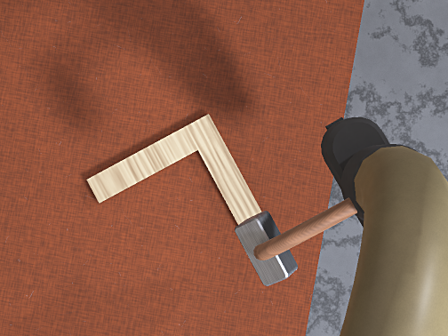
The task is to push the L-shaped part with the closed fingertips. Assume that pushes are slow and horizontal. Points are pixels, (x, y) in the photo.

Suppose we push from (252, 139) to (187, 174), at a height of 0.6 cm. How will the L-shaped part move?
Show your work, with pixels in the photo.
In the photo, it goes mostly left.
The center of mass is at (191, 174).
The push's line passes through the center of mass.
Pushing left, through the center of mass, slides it with almost no turn.
Answer: It slides along with almost no turn.
